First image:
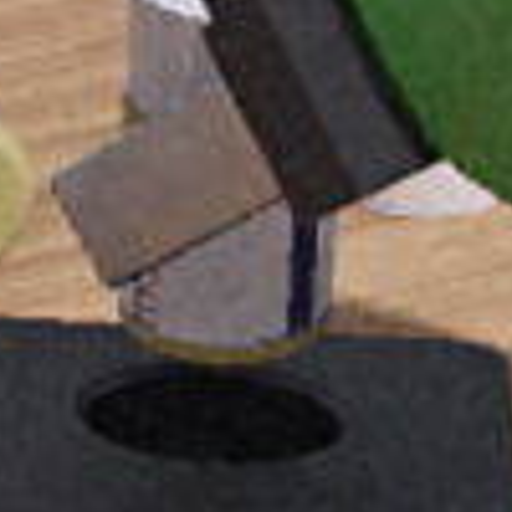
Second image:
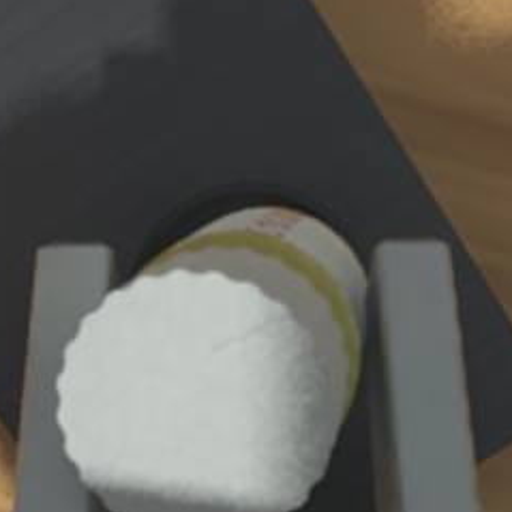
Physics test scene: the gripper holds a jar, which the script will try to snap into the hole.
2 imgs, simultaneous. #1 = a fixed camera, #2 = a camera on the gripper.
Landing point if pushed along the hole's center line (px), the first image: (218, 402)

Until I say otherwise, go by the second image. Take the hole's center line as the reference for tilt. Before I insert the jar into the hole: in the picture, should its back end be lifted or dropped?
Lifted
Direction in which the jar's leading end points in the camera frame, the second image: [0.16, -0.23, 0.96]

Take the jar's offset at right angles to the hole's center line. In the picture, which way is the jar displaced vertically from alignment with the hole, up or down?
Up

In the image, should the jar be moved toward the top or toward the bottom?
Bottom

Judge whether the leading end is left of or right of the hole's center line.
Right

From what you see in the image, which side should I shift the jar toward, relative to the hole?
The left
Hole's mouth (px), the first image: (212, 410)
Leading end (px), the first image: (223, 324)
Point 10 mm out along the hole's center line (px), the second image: (251, 314)
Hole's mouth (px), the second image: (250, 304)
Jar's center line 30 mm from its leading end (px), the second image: (216, 381)
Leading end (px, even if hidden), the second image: (271, 306)
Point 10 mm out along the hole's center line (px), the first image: (218, 315)
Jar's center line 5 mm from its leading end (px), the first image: (224, 280)
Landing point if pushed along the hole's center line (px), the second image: (269, 298)
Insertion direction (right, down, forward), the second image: [0.00, -0.14, 0.99]

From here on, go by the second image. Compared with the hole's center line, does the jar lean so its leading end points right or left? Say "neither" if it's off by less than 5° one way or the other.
Right

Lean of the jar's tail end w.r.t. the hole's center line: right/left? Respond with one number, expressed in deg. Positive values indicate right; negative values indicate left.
-10
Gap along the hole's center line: 8.3 mm

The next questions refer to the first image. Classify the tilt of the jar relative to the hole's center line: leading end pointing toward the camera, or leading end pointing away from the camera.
Away

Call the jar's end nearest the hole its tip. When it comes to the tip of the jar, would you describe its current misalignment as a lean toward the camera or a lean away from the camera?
Away
